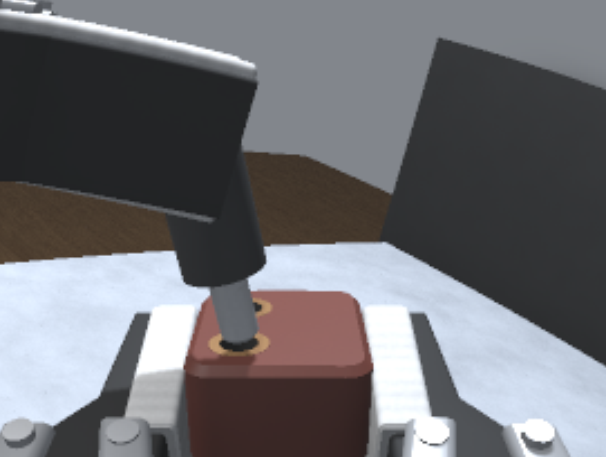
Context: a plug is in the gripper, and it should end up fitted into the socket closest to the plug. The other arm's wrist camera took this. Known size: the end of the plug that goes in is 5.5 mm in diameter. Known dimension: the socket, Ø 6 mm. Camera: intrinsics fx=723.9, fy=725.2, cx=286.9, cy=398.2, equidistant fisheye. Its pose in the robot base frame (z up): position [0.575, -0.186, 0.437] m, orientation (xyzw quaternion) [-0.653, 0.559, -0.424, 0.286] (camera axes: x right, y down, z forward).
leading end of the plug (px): x=241, y=336
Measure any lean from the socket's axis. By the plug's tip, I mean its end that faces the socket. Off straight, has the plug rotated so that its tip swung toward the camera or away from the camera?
Away from the camera
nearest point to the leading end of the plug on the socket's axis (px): x=238, y=327
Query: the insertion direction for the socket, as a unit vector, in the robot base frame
[0.00, -0.23, -0.97]
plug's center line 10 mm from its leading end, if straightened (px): x=239, y=270
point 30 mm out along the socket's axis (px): x=233, y=142
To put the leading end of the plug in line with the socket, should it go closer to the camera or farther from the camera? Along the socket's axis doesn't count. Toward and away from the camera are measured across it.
farther
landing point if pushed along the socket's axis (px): x=241, y=352
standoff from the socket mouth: 3 mm
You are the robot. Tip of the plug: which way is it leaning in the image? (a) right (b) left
a
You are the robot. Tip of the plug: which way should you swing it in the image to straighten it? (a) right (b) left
b
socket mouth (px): x=239, y=343
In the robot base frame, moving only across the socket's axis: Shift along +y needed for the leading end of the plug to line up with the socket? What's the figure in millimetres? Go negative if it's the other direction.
1
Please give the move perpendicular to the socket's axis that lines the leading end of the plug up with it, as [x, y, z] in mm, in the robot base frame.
[3.3, 0.6, -0.2]
